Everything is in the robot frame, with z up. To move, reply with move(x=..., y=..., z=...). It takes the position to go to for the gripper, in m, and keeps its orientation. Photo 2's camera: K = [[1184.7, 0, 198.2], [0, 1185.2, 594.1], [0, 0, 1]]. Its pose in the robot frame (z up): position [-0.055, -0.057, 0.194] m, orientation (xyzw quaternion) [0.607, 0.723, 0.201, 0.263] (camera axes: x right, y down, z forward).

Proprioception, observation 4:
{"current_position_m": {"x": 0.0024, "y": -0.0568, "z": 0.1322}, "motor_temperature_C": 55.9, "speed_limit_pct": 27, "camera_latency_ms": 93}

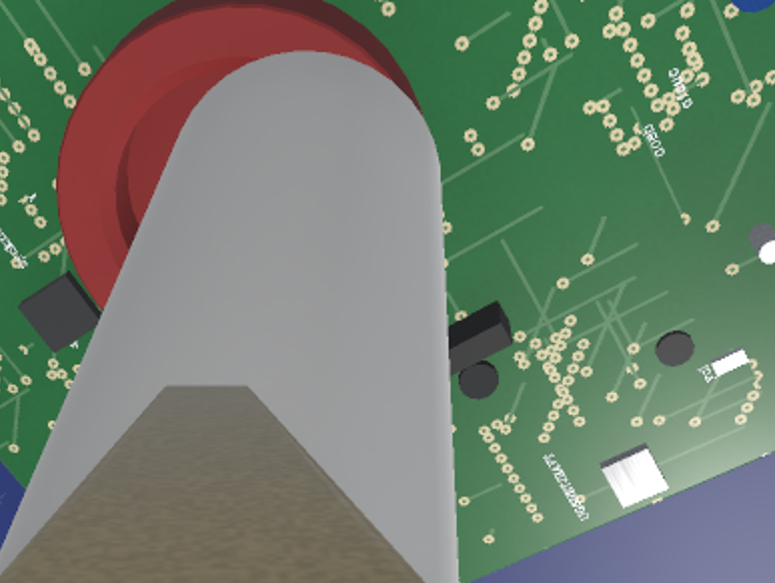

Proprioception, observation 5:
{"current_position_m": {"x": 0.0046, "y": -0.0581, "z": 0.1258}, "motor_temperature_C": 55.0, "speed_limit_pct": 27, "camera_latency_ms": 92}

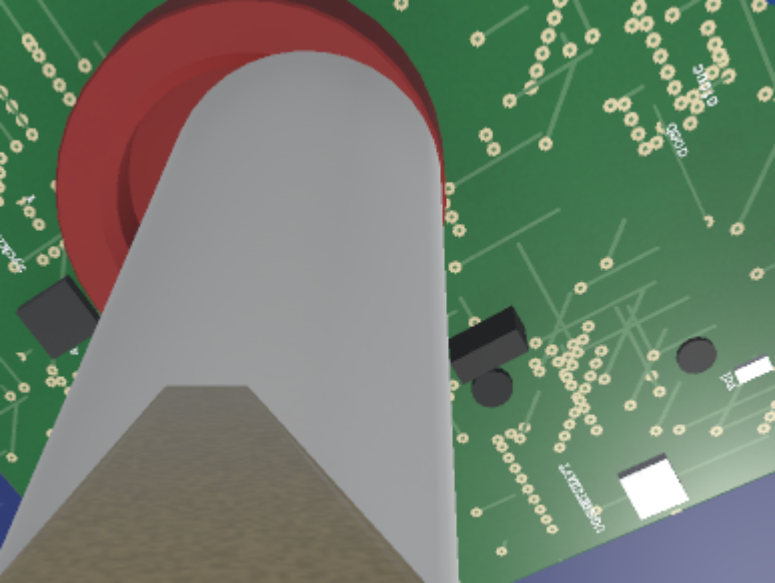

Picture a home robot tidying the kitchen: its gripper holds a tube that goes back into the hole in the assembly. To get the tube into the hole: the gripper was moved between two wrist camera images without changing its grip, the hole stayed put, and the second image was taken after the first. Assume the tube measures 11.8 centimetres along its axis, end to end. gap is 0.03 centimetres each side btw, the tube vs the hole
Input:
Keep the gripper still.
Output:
move(x=0.0046, y=-0.0581, z=0.1258)
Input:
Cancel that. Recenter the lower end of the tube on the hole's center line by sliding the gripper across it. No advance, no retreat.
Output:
move(x=0.0087, y=-0.0653, z=0.1258)
